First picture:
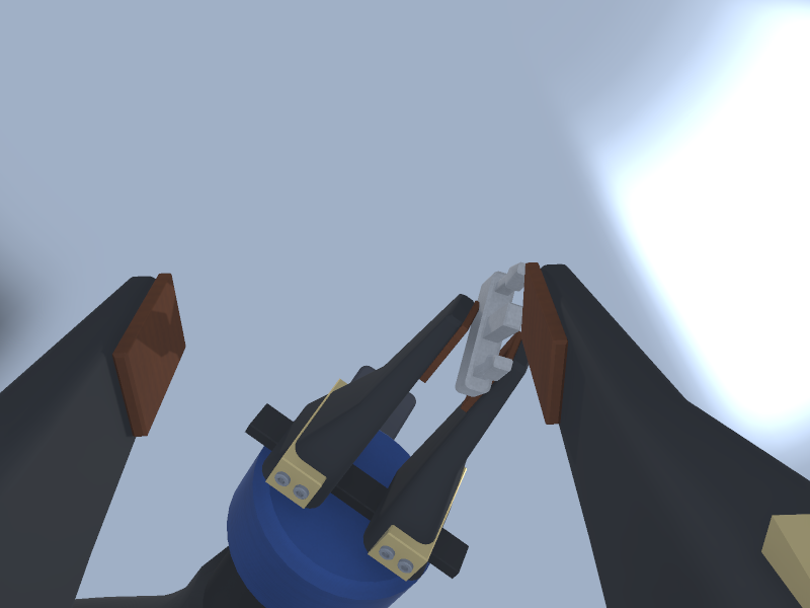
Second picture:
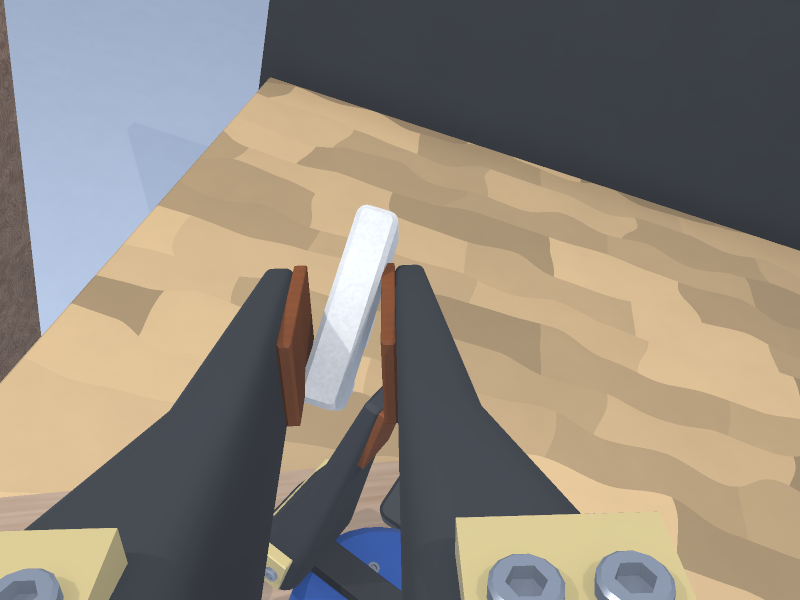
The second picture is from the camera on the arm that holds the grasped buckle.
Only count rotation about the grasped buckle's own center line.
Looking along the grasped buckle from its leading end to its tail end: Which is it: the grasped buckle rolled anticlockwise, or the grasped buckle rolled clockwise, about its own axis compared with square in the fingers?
anticlockwise

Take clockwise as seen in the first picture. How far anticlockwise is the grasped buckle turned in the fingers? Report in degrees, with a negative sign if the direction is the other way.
+19

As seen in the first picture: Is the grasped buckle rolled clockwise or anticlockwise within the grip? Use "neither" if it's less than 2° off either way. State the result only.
anticlockwise

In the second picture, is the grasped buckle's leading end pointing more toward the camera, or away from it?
away

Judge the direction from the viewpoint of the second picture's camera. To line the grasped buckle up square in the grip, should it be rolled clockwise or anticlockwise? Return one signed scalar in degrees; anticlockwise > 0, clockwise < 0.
+19
